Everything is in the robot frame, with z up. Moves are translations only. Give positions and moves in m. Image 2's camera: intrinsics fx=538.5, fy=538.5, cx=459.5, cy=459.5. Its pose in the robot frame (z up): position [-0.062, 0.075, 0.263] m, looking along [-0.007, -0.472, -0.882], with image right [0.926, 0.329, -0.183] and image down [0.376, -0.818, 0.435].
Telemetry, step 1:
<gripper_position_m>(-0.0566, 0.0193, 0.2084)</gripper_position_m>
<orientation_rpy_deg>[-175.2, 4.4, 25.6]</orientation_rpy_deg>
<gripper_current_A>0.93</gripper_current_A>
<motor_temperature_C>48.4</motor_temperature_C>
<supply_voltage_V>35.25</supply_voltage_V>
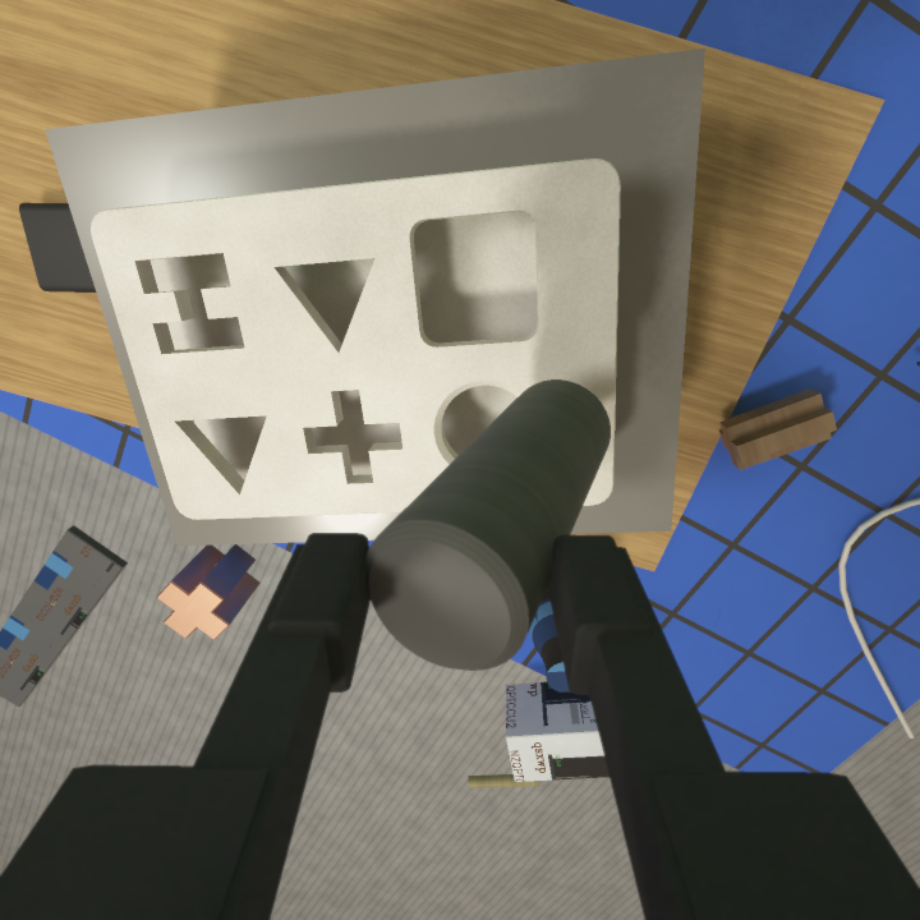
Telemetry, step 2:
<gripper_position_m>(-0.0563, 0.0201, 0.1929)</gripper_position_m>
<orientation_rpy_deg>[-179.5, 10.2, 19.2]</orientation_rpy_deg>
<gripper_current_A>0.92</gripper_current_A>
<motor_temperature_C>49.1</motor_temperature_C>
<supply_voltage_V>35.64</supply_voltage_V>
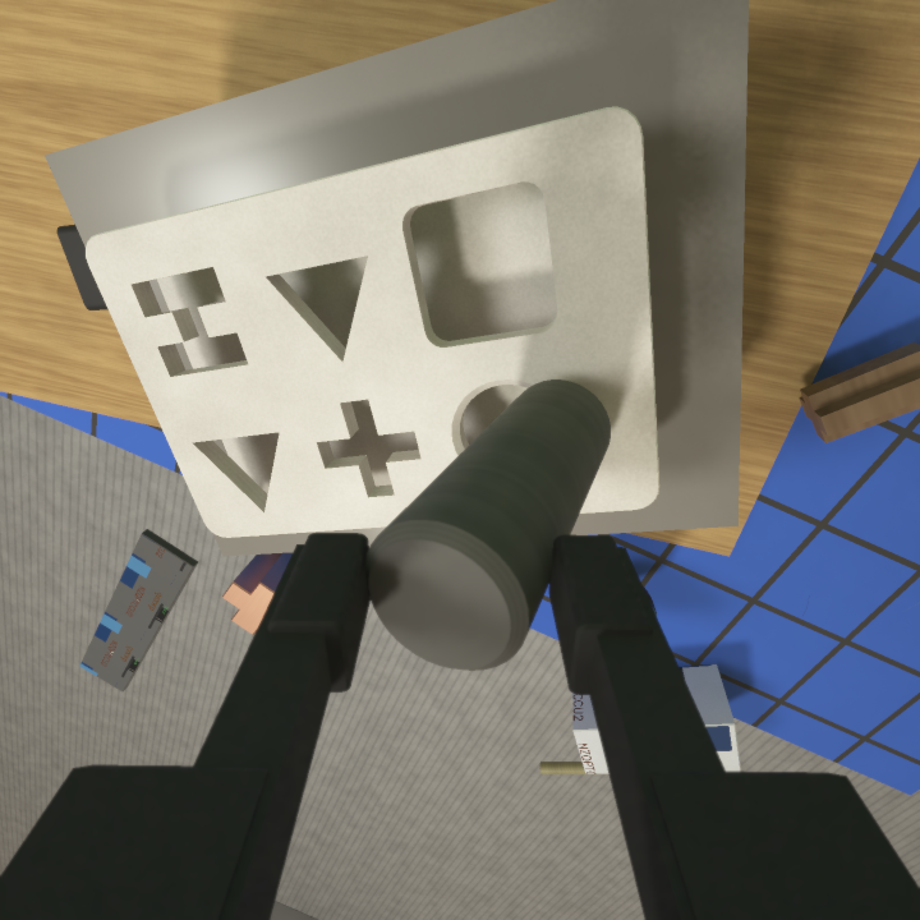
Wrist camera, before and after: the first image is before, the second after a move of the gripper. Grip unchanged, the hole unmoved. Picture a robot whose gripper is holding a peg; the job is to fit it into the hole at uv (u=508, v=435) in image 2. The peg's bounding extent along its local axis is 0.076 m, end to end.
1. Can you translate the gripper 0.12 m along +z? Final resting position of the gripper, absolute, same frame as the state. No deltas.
(-0.0563, 0.0201, 0.3129)

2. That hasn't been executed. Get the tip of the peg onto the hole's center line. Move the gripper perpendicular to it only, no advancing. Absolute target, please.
(-0.0676, 0.0107, 0.1929)

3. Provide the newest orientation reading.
[-179.5, 10.2, 19.2]
